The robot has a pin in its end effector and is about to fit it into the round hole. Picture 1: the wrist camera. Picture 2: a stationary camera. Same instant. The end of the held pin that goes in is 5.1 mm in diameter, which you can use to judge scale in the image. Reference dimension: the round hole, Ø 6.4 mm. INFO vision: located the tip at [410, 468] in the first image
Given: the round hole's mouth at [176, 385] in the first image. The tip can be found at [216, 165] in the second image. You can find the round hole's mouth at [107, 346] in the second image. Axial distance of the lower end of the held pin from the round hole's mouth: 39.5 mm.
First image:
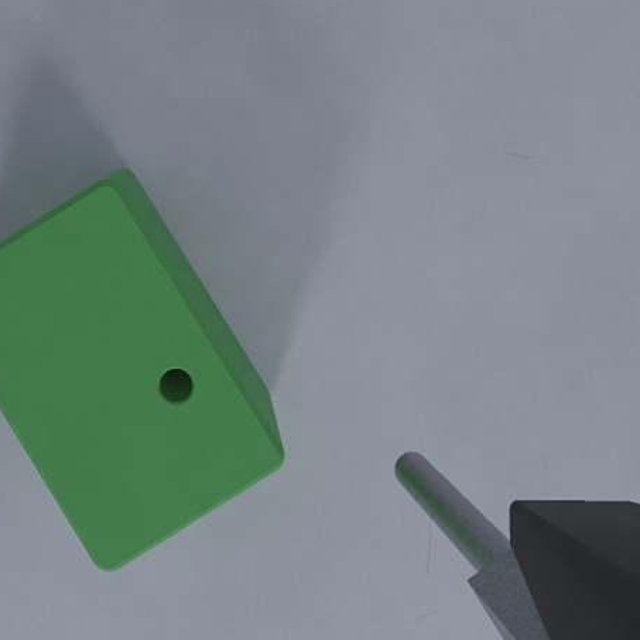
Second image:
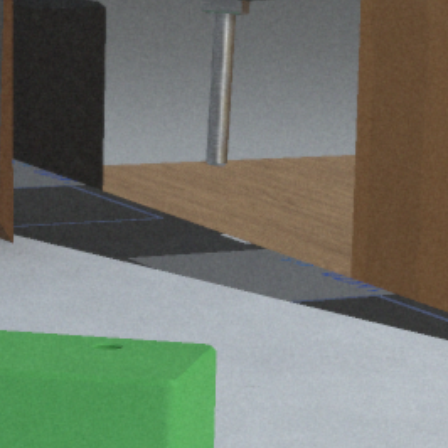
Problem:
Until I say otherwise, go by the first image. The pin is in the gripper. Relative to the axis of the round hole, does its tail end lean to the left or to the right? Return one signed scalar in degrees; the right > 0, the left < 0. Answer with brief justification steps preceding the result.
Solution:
Tip at [410, 468]
30 mm back along its center line: [500, 562]
If it were straight, that would be at [474, 576]
The difference has a component of 28.3 px to the right
At about 8.99 px/mm, that's 28.3 / 8.99 = 3.1 mm
Its tail end leans asin(3.1 / 30) = 6° that way, so its tip points to the left
Answer: 6
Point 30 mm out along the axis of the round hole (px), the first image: [171, 445]
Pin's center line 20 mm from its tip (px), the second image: [221, 81]
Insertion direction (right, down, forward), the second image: [-0.05, 0.98, 0.19]
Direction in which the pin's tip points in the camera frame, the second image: [-0.07, 0.99, 0.08]
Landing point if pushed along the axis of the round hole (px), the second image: [212, 326]
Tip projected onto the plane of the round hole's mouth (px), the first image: [360, 384]

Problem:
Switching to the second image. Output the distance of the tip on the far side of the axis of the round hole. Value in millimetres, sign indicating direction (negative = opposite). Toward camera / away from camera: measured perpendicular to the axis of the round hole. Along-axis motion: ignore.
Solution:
25.1

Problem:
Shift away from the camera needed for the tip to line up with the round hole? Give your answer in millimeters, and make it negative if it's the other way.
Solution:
-25.1
